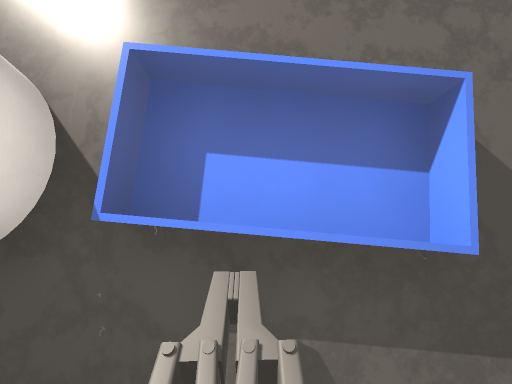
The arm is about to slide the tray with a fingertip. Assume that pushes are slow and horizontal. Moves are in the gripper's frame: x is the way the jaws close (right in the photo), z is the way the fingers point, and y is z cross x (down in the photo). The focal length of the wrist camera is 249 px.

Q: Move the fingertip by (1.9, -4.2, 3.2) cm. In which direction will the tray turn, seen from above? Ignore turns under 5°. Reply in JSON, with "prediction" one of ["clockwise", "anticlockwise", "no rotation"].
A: {"prediction": "no rotation"}
